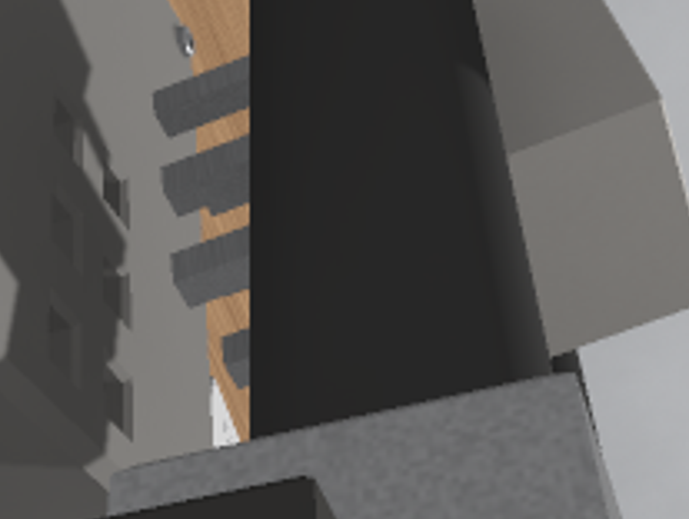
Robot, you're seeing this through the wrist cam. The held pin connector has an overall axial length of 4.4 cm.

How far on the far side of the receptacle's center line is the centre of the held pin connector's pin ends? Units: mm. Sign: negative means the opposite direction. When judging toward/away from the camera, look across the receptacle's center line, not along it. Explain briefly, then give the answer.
Tip at (193, 233), receptacle at (93, 256)
Gap along the axis ≈ 9.7 mm
Pushed straight in, it lands at (102, 256)
Its miss has a component of 8.7 px away from the camera
Scale that way ≈ 3.48 px/mm
Offset = 8.7 / 3.48 = 2.5 mm
Answer: 2.5
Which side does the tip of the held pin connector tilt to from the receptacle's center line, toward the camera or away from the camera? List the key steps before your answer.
If it were straight, the held pin connector would be seen about 74° from end-on
It's seen about 79° from end-on
Its back end leans 79 - 74 = 5° away from the camera, so its tip points toward the camera
Answer: Toward
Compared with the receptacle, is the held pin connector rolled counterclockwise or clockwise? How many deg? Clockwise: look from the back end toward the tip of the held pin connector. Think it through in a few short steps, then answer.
Across its tip, its midline runs from (161, 179) to (222, 284)
Matched to the receptacle, that would run from (163, 192) to (220, 272)
So it's rolled about 12° clockwise
Answer: Clockwise, 12°
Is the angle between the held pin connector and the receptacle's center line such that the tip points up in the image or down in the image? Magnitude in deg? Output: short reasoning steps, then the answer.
Tip at (193, 233)
30 mm back along its center line: (482, 124)
If it were straight, that would be at (492, 158)
The difference has a component of 35.5 px up in the image
At about 10.64 px/mm, that's 35.5 / 10.64 = 3.3 mm
Its back end leans asin(3.3 / 30) = 6° that way, so its tip points down in the image
Answer: Down, 6°
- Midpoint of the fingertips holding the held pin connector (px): (409, 124)
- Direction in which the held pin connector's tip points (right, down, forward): [-0.93, 0.36, 0.11]
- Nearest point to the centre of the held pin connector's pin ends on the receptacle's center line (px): (185, 233)
